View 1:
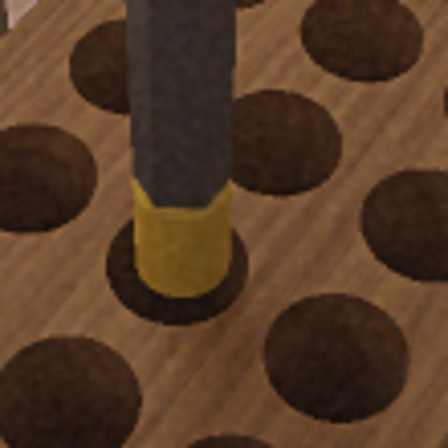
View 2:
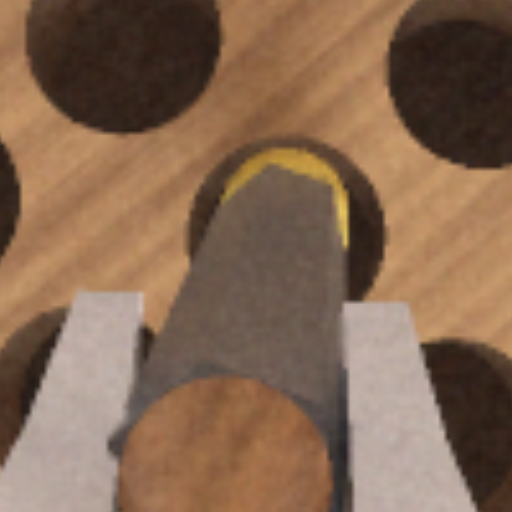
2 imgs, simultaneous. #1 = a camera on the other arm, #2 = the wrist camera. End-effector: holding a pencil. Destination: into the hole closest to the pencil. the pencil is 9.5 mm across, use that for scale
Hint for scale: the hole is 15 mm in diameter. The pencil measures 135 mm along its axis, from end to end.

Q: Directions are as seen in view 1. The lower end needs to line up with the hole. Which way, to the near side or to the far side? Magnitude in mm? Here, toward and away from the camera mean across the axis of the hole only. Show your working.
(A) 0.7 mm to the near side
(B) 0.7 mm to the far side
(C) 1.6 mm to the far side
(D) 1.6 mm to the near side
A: Lower end at (182, 267), hole at (177, 263)
Gap along the axis ≈ 1.9 mm
Pushed straight in, it lands at (182, 277)
Its miss has a component of 13.0 px to the near side
Scale that way ≈ 8.17 px/mm
Offset = 13.0 / 8.17 = 1.6 mm
So: C

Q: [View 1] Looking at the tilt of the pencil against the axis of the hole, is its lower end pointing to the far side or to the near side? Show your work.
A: If it were straight, the pencil would be seen about 32° from end-on
It's seen about 40° from end-on
Its top leans 40 - 32 = 8° to the far side, so its lower end points to the near side
So: near side
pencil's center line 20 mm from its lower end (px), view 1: (181, 128)
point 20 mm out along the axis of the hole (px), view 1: (179, 148)
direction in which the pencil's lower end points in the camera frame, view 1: [0.01, 0.67, 0.74]
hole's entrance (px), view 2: (286, 236)
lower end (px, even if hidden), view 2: (285, 211)
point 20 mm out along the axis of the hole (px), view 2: (286, 225)
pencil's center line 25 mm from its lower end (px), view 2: (277, 245)
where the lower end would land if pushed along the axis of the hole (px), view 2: (285, 213)

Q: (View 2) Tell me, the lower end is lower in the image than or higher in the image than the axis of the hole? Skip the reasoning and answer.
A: higher

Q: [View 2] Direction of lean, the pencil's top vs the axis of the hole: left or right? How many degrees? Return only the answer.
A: 1 degree left
